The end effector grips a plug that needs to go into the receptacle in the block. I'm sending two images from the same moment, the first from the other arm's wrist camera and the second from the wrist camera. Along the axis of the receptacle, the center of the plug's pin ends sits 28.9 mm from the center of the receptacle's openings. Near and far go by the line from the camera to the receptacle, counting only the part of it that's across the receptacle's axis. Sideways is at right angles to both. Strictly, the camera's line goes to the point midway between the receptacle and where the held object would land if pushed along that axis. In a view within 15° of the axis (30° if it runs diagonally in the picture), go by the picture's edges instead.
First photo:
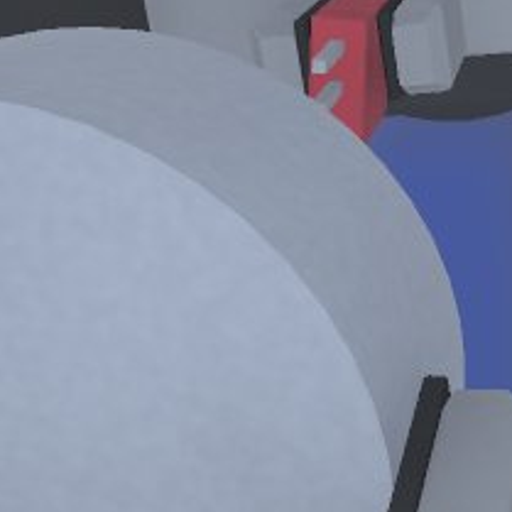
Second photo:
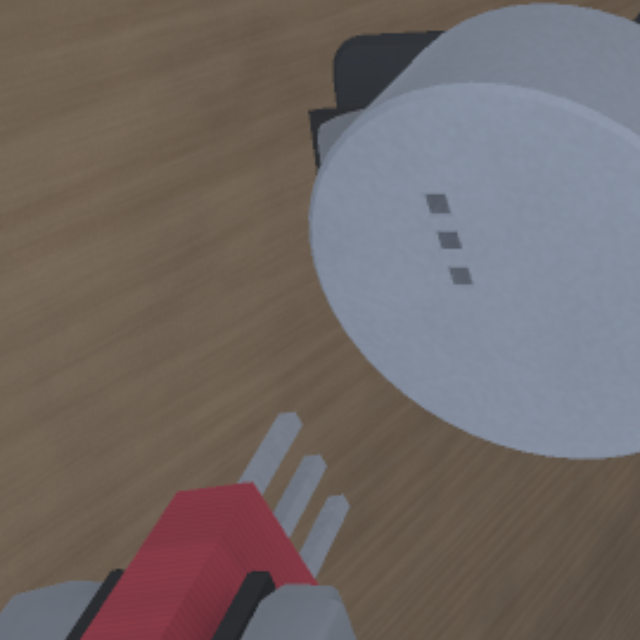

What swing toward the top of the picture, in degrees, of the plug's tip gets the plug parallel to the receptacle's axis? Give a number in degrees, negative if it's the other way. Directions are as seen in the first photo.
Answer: +5
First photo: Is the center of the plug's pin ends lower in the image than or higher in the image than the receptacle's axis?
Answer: higher
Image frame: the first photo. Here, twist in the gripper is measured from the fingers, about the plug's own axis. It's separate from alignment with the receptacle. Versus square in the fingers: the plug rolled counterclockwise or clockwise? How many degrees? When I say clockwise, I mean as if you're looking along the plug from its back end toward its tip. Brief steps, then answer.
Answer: Across its tip, its midline runs from [310, 110] to [324, 111]
Square in the fingers, that would run from [310, 111] to [324, 109]
So it's rolled about 11° counterclockwise
Answer: counterclockwise, 11°
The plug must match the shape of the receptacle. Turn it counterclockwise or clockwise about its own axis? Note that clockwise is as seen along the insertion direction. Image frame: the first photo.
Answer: clockwise
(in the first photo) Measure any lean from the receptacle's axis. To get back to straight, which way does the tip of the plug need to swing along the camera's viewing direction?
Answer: Away from the camera
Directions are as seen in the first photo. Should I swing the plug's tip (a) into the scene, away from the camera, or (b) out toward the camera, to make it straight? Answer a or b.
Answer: a
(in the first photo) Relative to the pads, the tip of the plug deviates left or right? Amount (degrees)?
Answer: 0°
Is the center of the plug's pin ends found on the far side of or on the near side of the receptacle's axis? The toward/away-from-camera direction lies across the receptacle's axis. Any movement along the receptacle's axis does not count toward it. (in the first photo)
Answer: far side
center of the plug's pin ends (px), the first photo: [317, 110]
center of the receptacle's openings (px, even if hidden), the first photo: [224, 267]
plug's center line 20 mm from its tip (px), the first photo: [358, 58]
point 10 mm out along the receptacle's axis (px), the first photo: [285, 212]
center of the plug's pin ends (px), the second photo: [315, 461]
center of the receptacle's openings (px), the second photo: [448, 241]
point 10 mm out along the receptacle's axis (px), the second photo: [396, 312]
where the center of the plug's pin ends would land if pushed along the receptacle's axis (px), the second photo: [485, 220]
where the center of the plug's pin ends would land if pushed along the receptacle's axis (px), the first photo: [154, 233]
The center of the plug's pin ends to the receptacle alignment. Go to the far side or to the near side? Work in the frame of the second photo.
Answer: far side
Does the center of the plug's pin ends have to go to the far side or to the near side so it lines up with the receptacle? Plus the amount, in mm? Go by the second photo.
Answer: far side, 4.1 mm
